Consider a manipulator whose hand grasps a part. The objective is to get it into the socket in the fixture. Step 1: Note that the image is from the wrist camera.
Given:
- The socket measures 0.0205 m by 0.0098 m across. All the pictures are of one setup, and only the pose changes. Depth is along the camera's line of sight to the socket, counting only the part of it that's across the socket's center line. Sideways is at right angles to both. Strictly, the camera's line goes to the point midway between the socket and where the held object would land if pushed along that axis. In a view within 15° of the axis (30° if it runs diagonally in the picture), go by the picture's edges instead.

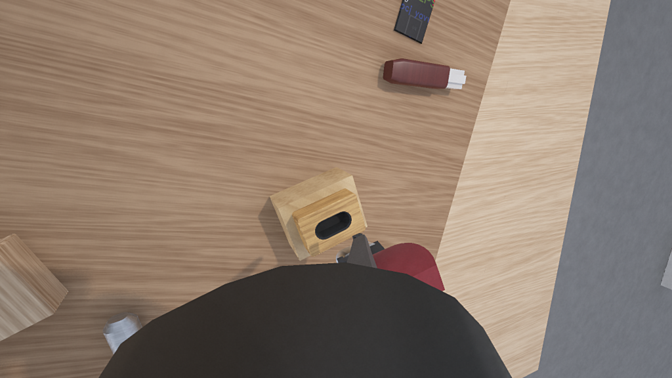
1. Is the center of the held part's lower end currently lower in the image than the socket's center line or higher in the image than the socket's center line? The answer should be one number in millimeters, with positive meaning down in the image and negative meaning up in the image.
3.1
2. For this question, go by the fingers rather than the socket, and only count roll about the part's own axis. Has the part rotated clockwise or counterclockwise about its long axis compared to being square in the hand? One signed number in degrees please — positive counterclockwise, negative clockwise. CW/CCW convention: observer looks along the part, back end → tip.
-20
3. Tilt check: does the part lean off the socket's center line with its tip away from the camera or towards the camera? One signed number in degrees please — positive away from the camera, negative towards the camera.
17
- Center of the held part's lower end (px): (353,253)
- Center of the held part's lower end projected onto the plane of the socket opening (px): (338,237)

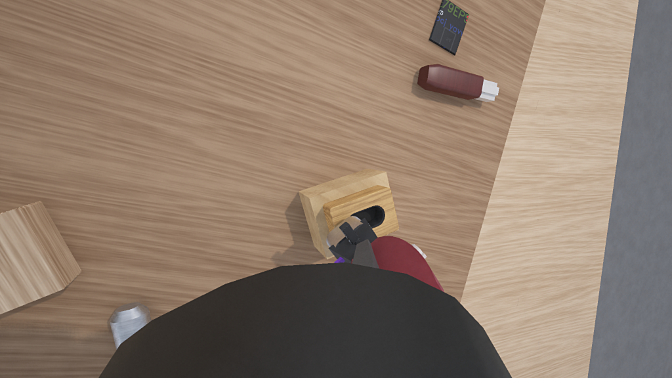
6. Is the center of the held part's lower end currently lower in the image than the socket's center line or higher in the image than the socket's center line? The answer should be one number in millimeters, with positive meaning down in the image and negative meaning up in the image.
10.9
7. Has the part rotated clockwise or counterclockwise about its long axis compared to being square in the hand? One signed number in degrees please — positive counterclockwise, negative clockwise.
0
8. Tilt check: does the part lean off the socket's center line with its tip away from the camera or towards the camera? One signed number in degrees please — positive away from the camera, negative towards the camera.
-5
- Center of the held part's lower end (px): (342,231)
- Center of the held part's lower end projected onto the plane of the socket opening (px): (339,229)

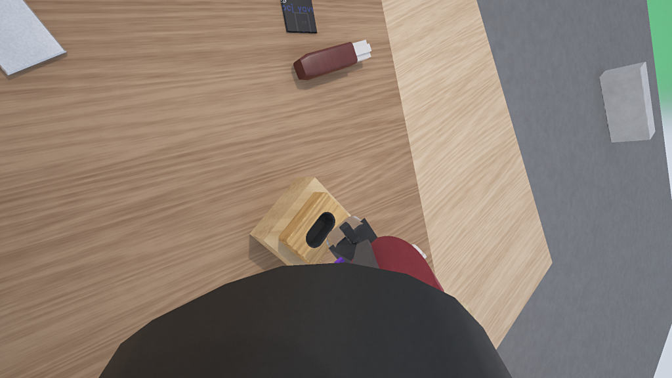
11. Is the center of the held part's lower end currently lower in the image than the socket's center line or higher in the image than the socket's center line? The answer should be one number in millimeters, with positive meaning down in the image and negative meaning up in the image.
-2.1
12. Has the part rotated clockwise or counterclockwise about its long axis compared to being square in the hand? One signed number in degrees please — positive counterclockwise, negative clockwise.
0
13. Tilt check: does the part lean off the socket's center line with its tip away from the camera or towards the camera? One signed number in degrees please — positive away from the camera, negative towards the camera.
6
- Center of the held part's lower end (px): (342,231)
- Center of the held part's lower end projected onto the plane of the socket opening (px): (319,225)

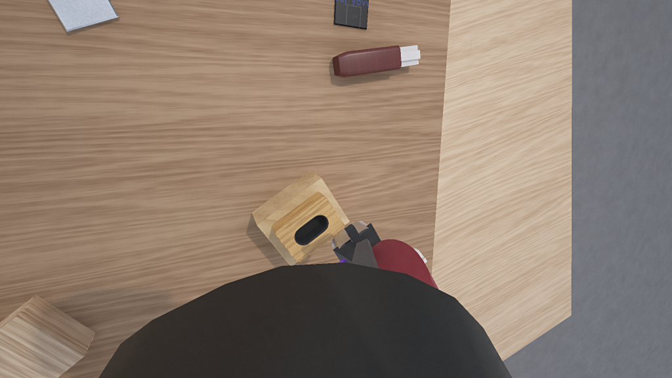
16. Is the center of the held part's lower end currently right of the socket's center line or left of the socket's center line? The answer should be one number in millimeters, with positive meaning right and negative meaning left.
10.2
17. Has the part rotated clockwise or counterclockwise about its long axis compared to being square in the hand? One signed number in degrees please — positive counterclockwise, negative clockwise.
-4
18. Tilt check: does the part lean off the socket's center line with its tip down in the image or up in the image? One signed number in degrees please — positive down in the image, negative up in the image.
3
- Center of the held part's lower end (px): (349,235)
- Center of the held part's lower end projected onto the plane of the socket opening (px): (328,216)
